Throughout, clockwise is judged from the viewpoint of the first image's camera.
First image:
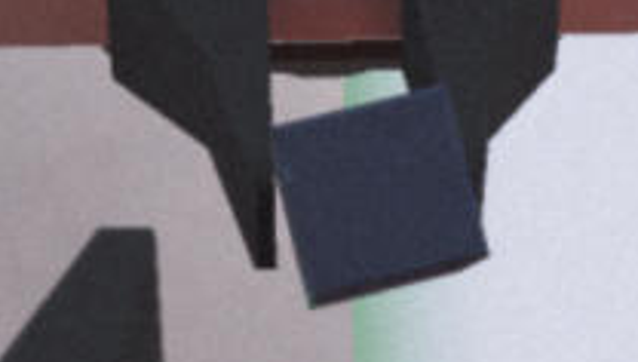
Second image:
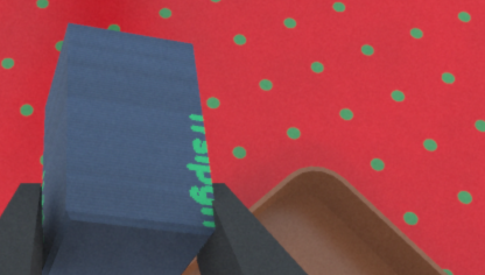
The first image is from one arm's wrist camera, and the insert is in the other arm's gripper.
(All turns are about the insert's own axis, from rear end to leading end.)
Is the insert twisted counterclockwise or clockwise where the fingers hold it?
Counterclockwise

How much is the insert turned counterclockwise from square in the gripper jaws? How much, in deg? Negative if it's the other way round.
12.5
